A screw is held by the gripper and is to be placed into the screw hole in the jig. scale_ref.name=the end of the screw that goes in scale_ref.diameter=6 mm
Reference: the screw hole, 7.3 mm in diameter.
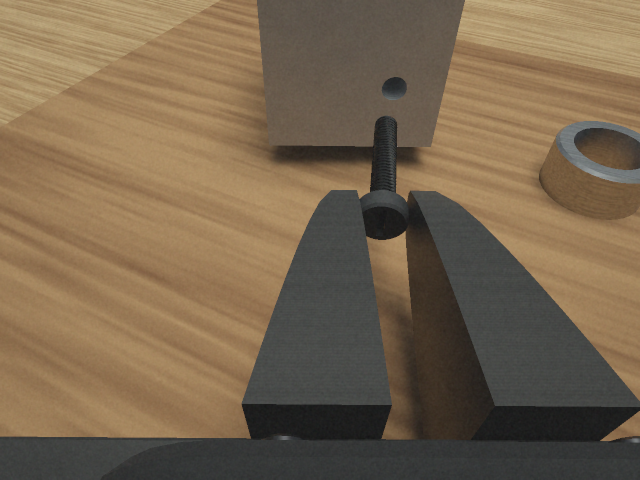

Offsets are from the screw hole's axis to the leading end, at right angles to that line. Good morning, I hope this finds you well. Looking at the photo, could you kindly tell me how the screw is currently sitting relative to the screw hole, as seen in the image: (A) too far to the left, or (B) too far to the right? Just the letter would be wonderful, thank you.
A
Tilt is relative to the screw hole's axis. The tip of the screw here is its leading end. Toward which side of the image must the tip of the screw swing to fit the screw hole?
Left
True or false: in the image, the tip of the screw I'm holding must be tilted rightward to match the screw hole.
False
